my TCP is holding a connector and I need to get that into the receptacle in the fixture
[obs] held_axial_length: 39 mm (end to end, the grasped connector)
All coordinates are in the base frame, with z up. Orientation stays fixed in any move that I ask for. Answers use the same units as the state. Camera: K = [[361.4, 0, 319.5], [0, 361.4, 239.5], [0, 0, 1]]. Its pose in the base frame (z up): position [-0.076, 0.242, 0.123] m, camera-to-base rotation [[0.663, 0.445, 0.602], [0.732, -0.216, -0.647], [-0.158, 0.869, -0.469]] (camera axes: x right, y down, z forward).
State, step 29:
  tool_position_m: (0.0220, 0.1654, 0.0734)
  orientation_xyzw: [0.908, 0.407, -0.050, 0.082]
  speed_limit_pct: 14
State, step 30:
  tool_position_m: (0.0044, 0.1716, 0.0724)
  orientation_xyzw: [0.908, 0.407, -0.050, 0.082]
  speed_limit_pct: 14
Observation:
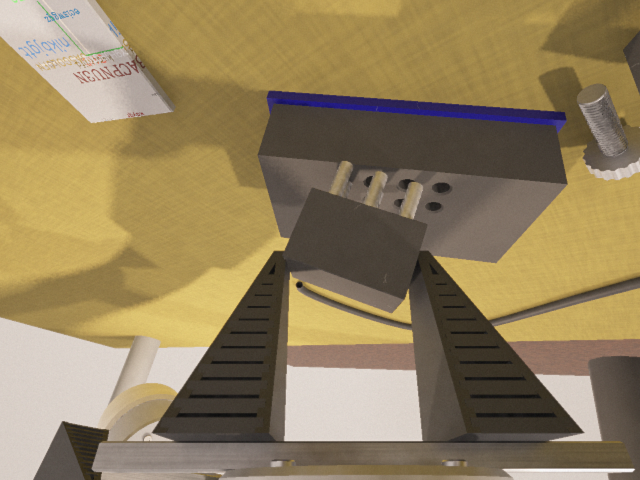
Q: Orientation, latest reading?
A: [0.908, 0.407, -0.050, 0.082]
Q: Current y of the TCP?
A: 0.1716 m
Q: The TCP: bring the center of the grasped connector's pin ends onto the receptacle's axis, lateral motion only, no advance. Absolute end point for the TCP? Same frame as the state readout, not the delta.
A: (0.0191, 0.1727, 0.0724)
